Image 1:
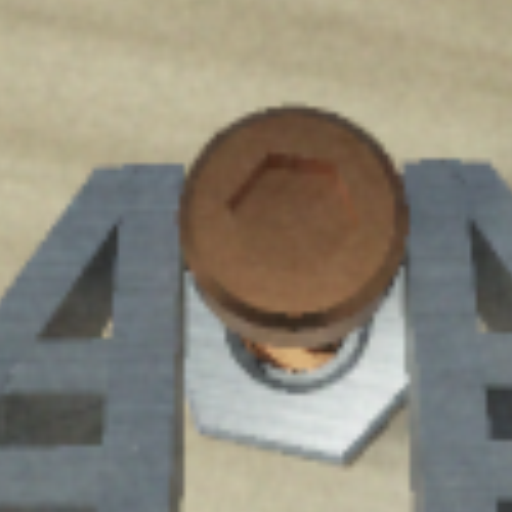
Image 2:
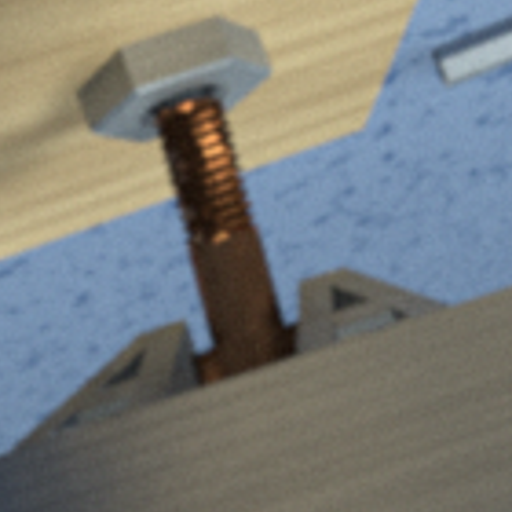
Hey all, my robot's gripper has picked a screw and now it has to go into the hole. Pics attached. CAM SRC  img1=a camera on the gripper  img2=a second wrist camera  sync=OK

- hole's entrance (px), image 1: (297, 319)
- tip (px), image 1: (294, 316)
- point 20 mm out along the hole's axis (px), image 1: (255, 259)
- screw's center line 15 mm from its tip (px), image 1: (293, 256)
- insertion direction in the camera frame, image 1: [0.11, 0.15, 0.98]
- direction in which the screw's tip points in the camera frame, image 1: [0.02, 0.20, 0.98]
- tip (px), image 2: (188, 109)
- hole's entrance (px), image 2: (184, 105)
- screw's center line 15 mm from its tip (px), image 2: (238, 294)
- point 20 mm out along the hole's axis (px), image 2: (272, 346)
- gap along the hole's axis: 0.4 mm
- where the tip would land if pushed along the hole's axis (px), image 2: (186, 105)
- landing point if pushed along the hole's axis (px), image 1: (295, 317)
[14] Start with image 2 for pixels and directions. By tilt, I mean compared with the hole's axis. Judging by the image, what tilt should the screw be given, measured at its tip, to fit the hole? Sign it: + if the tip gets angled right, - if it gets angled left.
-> -5°
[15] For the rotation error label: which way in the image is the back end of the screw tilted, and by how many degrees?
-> Left, 5°
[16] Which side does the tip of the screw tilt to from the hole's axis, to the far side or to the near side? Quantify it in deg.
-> 3 degrees to the near side
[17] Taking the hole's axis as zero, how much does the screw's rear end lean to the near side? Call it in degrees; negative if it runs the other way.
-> -3
